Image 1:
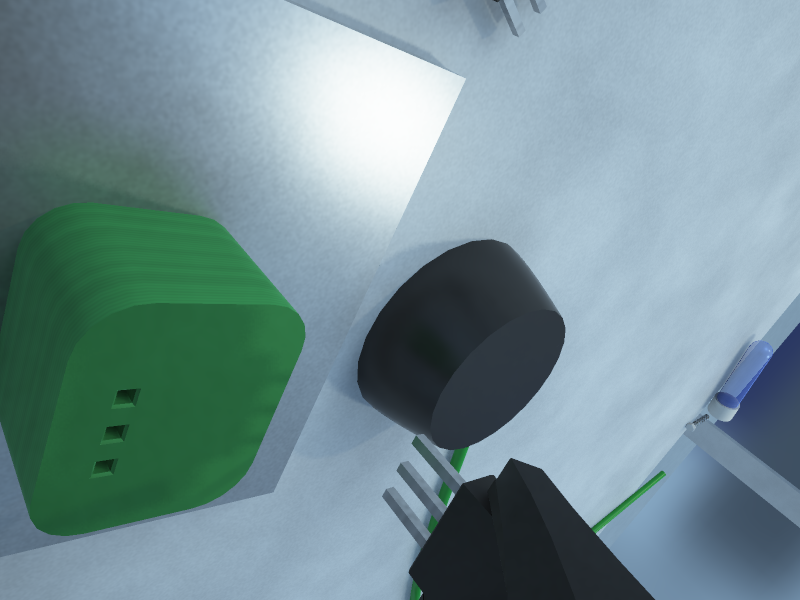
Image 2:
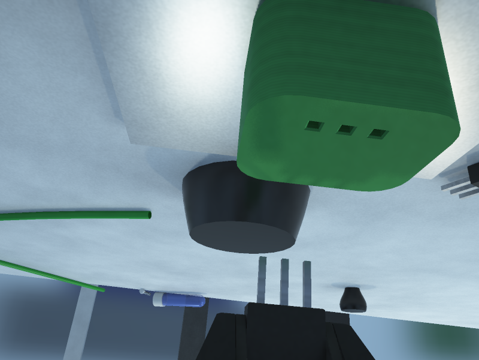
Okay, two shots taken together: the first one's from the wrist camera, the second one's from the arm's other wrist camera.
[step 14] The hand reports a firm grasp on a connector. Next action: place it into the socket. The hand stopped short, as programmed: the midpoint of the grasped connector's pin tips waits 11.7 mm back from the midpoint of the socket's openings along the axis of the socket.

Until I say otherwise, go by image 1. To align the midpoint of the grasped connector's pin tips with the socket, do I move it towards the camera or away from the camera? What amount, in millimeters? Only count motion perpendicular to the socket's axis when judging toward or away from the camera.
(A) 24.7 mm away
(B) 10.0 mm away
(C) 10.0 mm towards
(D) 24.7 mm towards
D
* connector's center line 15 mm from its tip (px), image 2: (283, 330)

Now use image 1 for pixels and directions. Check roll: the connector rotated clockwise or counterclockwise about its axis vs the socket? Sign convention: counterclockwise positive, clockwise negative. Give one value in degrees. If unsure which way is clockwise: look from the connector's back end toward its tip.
0

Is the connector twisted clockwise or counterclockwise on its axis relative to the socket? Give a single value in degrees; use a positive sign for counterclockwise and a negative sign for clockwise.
0
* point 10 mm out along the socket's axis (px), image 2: (349, 188)
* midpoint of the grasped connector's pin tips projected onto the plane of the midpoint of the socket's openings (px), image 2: (285, 211)
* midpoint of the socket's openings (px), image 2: (346, 130)
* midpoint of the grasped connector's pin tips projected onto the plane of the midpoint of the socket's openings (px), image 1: (356, 410)
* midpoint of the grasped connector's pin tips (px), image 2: (284, 259)
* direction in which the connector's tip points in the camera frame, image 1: [-0.58, -0.56, 0.59]
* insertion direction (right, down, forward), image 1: [-0.58, -0.56, 0.59]
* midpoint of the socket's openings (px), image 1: (114, 434)
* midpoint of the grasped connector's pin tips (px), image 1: (402, 465)

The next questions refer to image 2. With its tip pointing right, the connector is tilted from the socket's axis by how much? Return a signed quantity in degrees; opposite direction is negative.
0

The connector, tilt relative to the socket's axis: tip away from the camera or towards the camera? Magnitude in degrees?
0°
